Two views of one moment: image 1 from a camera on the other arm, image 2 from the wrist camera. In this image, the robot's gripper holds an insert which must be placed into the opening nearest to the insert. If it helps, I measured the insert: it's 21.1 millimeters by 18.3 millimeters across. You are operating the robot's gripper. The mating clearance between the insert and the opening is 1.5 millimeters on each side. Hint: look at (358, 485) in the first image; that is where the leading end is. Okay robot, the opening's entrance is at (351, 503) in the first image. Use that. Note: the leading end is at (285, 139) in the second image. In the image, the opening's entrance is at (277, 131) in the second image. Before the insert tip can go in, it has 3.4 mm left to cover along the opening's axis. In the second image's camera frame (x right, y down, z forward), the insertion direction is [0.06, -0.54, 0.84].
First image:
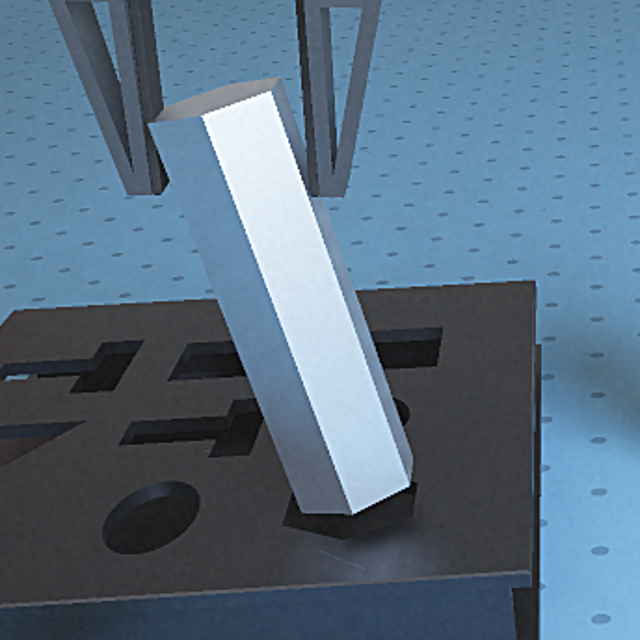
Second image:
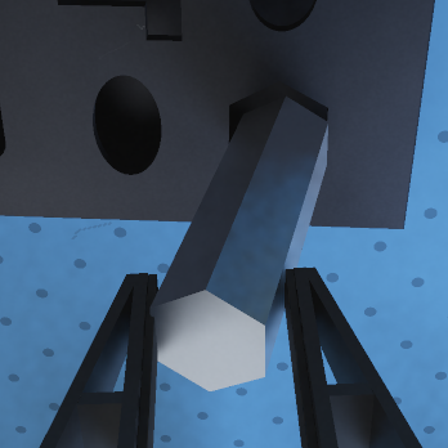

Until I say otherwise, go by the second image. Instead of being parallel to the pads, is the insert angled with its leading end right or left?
right

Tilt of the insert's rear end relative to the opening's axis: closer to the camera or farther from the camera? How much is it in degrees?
closer, 2°

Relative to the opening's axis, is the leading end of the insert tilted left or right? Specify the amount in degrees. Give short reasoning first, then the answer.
Leading end at (285, 139)
50 mm back along its center line: (230, 283)
If it were straight, that would be at (286, 293)
The difference has a component of 56.2 px left
At about 5.92 px/mm, that's 56.2 / 5.92 = 9.5 mm
Its rear end leans asin(9.5 / 50) = 11° that way, so its leading end points right
Final answer: right, 11°

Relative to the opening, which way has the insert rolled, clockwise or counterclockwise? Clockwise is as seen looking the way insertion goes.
counterclockwise

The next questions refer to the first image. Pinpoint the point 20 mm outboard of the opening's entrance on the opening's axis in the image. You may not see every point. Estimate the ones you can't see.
(334, 394)

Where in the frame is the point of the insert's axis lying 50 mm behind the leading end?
(251, 197)

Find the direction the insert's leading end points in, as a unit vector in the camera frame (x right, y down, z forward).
[0.23, 0.85, 0.47]

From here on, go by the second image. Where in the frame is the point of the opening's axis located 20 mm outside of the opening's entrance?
(277, 182)

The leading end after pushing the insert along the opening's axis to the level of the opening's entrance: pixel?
(285, 131)

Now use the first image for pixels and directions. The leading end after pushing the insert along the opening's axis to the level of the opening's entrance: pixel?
(361, 503)
